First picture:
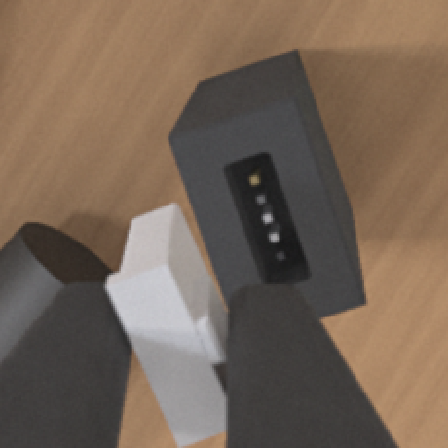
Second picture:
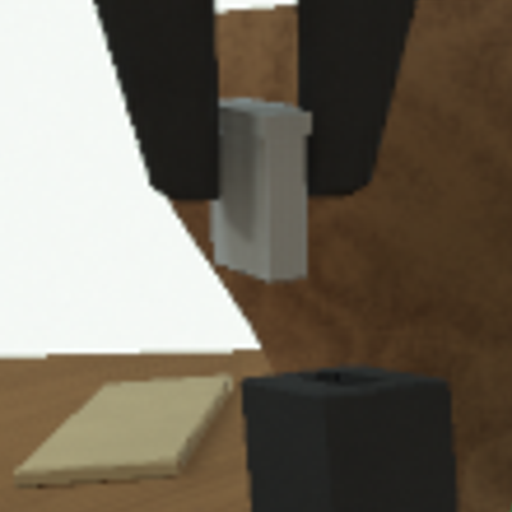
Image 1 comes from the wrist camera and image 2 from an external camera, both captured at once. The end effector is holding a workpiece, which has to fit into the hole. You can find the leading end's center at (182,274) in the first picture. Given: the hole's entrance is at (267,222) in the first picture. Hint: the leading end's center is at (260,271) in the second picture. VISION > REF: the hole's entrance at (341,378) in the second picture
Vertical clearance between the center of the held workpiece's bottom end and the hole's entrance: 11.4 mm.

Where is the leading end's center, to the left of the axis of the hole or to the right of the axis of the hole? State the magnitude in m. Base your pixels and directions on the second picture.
0.007 m left
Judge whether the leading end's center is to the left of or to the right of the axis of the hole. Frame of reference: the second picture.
left
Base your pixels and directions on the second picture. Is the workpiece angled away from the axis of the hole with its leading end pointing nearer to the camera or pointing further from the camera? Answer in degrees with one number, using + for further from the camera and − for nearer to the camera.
6
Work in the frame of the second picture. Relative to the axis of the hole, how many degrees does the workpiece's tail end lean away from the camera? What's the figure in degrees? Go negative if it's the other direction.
-6
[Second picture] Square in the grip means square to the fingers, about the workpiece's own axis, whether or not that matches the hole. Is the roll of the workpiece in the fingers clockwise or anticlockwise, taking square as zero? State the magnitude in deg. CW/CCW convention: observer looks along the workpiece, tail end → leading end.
22 degrees anticlockwise
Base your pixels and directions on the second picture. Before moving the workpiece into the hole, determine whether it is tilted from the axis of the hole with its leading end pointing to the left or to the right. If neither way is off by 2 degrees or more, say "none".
left
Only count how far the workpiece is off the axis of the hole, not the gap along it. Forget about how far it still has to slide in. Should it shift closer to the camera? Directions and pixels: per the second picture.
No
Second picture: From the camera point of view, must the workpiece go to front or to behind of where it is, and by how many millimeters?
To behind, 2 mm
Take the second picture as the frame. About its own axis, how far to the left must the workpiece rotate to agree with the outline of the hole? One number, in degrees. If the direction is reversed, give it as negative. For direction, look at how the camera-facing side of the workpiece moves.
3
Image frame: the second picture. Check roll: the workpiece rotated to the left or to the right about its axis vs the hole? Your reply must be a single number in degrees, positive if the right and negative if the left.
3
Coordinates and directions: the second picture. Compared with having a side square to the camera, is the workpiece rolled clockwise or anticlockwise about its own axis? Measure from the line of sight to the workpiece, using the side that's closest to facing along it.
anticlockwise
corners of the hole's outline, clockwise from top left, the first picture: (221,165), (269,149), (313,278), (265,293)
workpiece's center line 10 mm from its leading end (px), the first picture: (176,322)
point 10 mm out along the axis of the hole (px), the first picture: (264,249)
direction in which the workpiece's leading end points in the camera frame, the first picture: [0.01, -0.19, 0.98]
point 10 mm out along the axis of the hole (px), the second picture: (334,278)
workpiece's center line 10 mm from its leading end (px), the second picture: (257,169)
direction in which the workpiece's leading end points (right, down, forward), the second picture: [0.01, 0.97, 0.23]
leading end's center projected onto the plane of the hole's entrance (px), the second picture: (269,386)
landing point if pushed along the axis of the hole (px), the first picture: (192,240)
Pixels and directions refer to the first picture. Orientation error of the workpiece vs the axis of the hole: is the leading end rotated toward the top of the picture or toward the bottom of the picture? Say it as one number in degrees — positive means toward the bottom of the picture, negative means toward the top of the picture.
-6
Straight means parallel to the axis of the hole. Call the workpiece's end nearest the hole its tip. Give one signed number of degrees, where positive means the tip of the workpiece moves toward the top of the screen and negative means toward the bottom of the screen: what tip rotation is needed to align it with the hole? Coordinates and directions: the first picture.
-6
